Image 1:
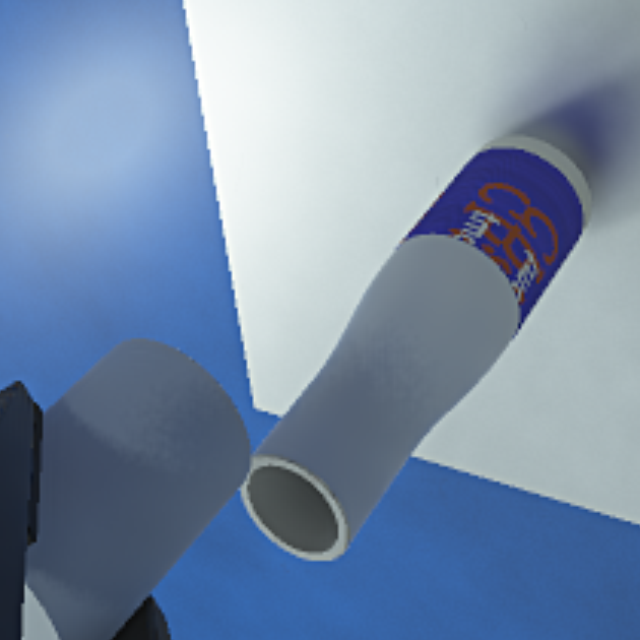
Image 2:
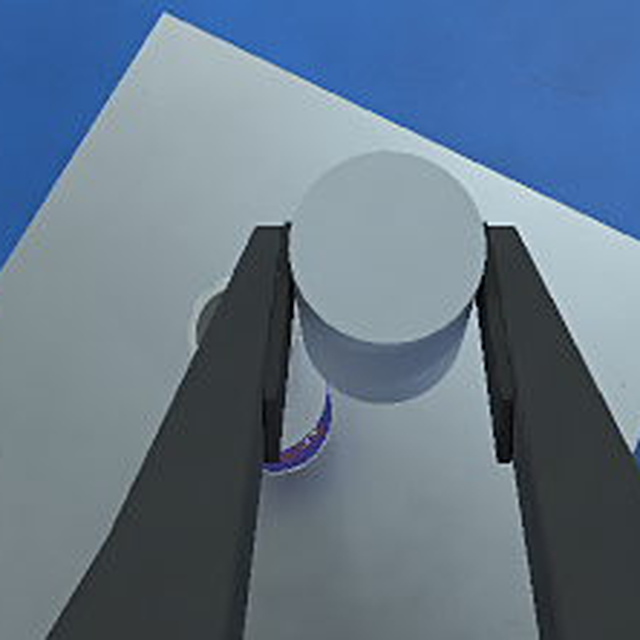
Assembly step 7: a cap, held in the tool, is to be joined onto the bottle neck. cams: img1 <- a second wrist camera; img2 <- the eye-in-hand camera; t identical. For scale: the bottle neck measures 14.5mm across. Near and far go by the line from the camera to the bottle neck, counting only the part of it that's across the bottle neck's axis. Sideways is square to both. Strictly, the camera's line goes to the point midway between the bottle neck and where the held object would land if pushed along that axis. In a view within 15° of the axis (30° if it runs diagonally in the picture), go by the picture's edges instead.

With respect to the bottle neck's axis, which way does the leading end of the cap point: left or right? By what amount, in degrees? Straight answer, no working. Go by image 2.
left, 1°
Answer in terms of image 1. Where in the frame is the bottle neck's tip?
(291, 509)
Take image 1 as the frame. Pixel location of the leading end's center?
(175, 415)
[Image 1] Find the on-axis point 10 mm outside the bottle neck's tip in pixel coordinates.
(247, 568)
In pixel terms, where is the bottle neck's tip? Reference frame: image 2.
(241, 331)
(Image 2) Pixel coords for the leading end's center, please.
(382, 320)
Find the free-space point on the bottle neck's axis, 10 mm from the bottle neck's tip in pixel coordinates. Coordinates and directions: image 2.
(234, 314)
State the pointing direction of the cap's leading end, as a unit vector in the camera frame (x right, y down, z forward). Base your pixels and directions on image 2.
[-0.01, 0.46, 0.89]
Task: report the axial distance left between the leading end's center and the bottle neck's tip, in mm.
7.6 mm
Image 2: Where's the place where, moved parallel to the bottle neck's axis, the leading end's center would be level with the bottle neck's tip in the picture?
(382, 333)
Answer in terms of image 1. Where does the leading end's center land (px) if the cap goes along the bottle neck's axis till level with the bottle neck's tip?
(211, 375)
